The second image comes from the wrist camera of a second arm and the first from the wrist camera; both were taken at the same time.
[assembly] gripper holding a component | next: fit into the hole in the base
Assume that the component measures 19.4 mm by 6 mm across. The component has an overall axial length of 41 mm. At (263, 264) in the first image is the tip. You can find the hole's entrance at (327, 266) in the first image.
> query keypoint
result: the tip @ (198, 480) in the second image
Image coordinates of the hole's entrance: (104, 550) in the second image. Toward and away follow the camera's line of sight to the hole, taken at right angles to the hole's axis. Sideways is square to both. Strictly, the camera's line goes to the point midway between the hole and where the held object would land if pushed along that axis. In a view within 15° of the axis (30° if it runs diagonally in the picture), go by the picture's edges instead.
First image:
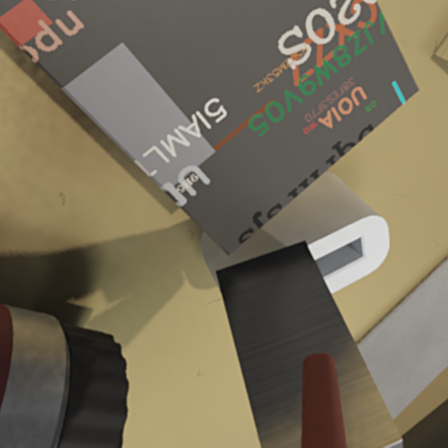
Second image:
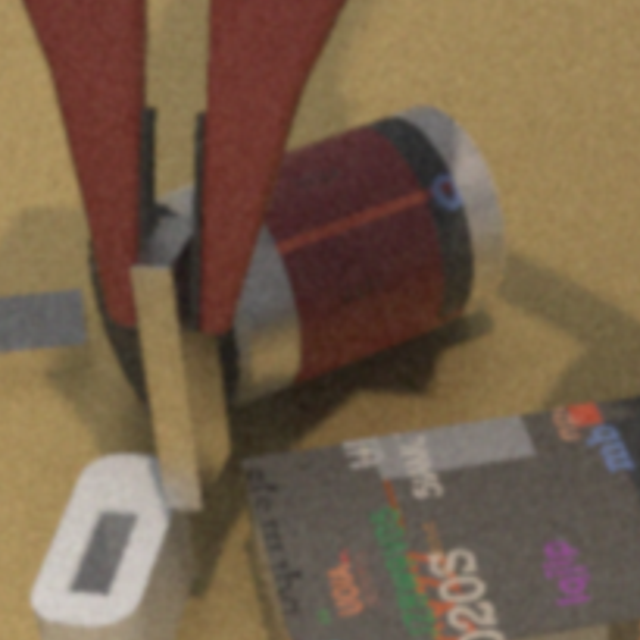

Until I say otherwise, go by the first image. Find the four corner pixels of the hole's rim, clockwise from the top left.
(288, 275), (362, 237), (364, 257), (292, 295)
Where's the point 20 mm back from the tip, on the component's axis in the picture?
(293, 347)
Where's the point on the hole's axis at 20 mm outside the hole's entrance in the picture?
(378, 328)
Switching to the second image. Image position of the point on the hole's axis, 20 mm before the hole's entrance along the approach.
(85, 452)
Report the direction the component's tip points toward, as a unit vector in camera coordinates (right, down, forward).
[0.06, 0.77, 0.64]
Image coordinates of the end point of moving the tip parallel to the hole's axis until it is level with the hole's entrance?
(200, 493)
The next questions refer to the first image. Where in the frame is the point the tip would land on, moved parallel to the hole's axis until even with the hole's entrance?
(257, 256)
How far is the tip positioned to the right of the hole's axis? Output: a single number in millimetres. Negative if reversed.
-11.2
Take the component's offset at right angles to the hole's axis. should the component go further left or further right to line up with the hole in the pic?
further right
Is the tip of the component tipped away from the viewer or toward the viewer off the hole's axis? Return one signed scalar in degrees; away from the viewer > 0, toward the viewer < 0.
-0.1
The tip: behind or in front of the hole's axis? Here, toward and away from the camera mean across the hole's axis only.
in front
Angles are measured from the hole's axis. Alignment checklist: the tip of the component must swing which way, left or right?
left
